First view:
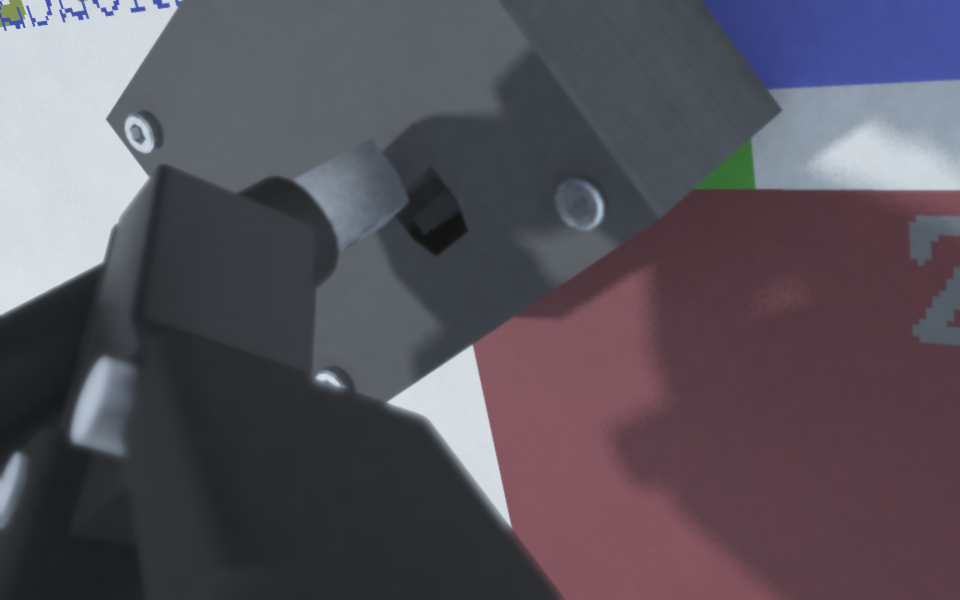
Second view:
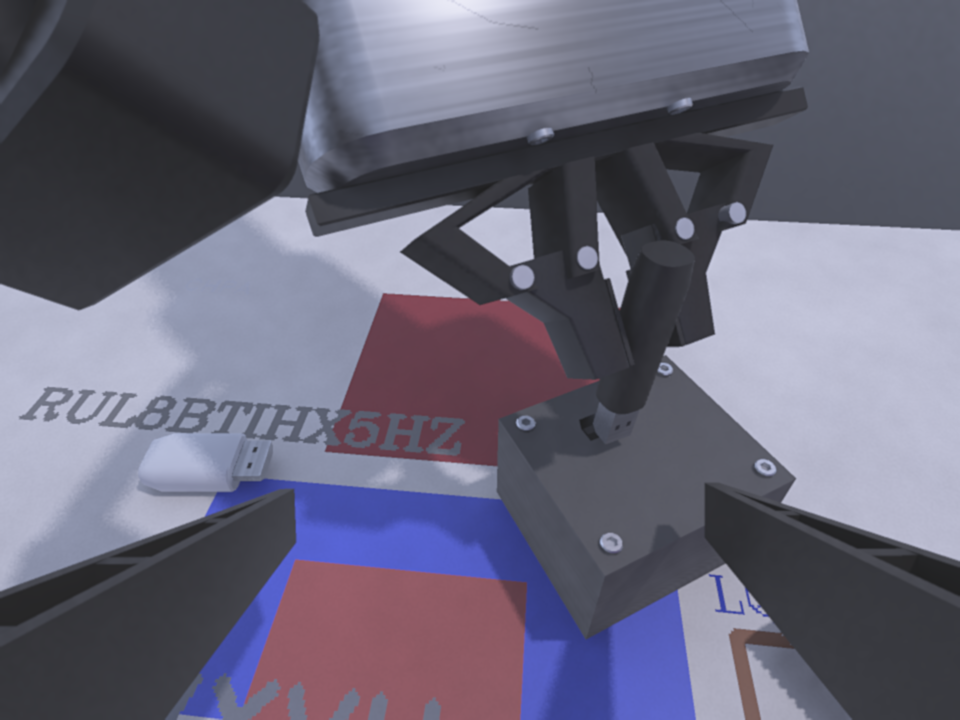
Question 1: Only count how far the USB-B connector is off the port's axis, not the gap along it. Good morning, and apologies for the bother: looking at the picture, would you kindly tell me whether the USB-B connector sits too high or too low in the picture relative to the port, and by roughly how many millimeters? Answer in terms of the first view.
Too high, by 5.6 mm

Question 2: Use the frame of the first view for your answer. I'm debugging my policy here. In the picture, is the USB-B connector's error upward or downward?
Upward

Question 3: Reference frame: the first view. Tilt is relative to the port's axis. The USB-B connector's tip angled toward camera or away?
toward

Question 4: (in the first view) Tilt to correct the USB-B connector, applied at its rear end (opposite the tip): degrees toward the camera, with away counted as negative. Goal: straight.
5°

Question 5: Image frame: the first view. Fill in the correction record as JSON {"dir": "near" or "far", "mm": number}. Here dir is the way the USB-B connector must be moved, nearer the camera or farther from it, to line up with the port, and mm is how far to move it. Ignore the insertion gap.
{"dir": "near", "mm": 0.7}
